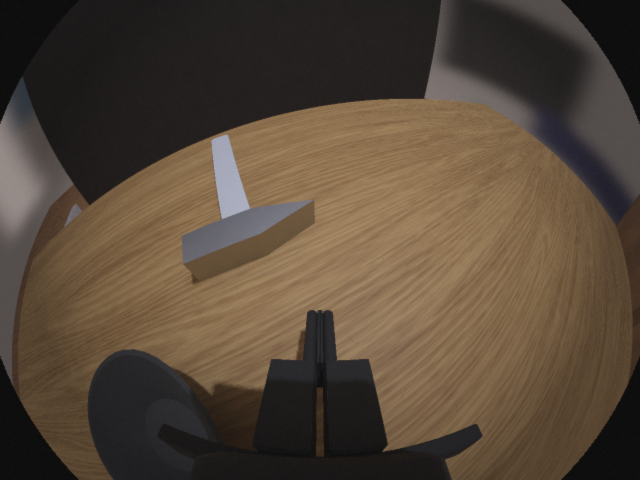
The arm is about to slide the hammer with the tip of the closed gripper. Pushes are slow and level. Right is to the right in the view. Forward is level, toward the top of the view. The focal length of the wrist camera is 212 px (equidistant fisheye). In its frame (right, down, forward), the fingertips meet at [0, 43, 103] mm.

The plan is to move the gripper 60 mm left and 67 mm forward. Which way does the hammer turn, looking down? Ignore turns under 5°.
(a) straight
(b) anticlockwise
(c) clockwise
a

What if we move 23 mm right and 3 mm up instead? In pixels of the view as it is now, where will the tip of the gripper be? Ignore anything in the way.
[365, 321]
